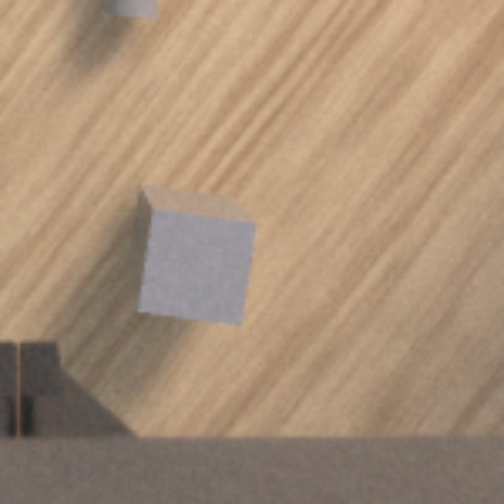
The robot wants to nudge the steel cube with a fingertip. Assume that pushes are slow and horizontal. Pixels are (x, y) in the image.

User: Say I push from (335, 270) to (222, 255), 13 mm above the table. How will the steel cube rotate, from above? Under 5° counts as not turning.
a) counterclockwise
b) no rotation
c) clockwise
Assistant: b
